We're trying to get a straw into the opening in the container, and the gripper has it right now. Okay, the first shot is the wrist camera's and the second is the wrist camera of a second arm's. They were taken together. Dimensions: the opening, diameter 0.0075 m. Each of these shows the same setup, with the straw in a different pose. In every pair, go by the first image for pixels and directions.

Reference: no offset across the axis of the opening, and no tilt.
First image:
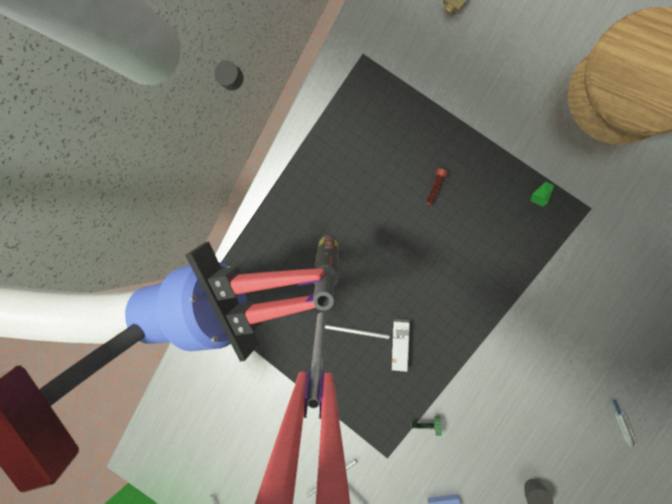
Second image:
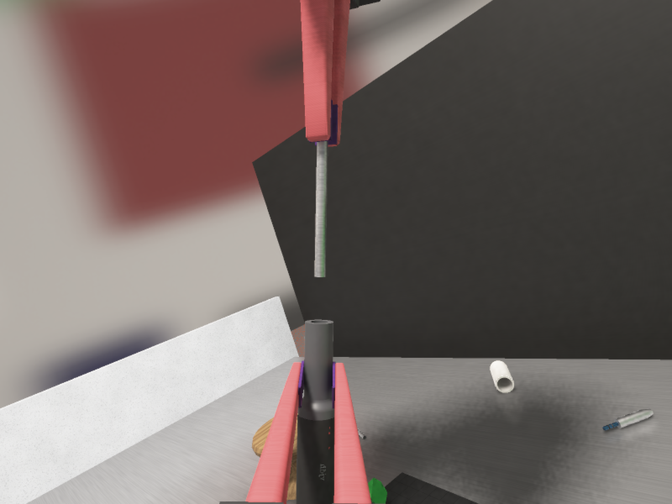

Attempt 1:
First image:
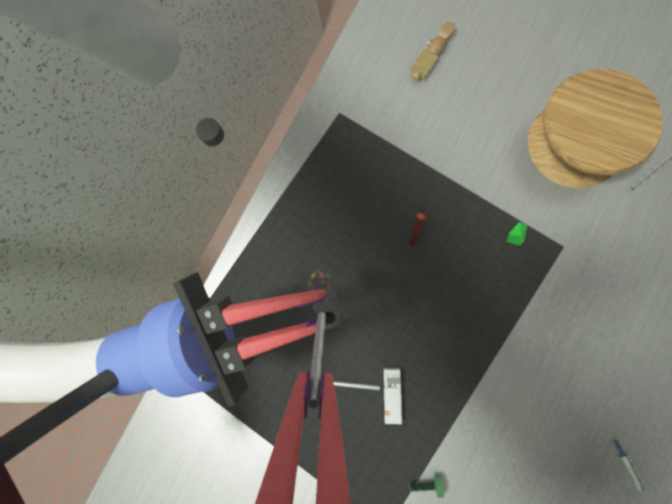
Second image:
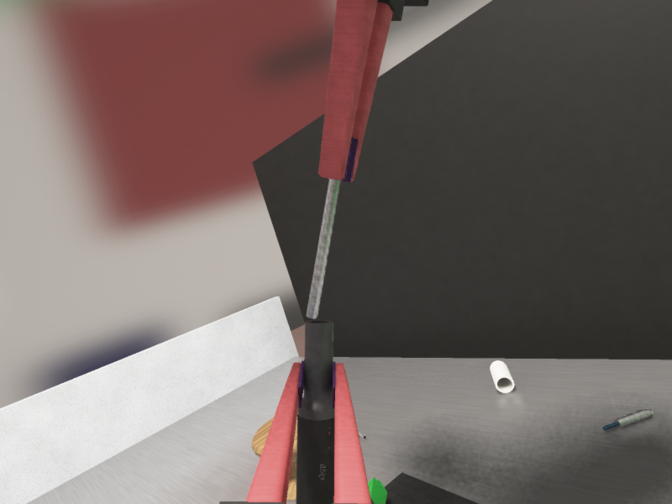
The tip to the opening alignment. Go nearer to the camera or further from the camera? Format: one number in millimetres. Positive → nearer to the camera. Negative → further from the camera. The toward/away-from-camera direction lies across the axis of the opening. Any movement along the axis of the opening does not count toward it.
-2.5
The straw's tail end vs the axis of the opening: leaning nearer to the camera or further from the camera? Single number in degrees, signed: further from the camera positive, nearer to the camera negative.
10

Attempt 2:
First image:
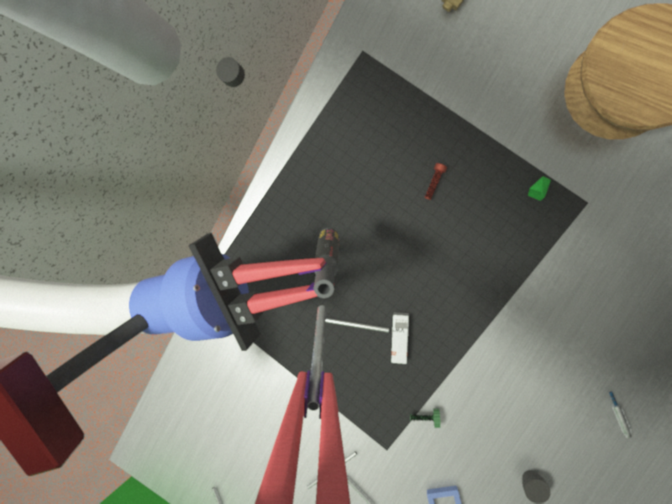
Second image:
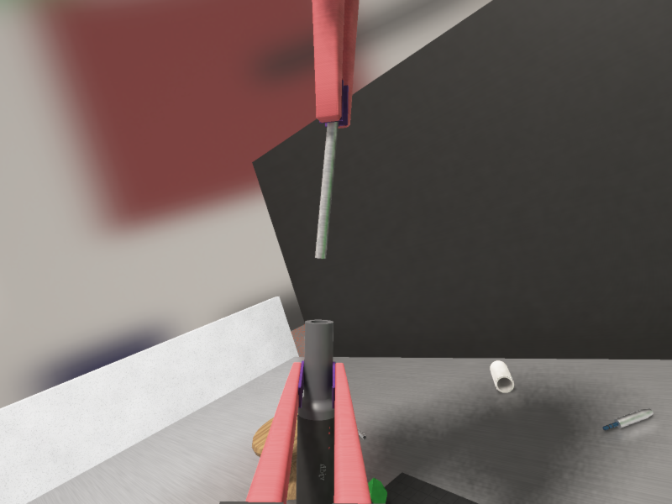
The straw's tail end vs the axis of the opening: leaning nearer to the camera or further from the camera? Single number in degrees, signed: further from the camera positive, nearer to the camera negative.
5
